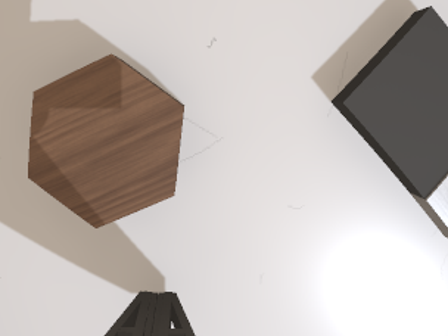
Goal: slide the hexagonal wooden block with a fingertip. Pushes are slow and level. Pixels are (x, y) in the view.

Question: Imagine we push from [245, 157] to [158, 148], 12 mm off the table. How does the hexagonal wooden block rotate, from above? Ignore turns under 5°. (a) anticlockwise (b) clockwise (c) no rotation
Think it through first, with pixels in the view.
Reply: In the view, it goes mostly left.
The center of mass is at [107, 140].
The push's line passes through the center of mass.
Pushing left, through the center of mass, slides it with almost no turn.
Answer: c
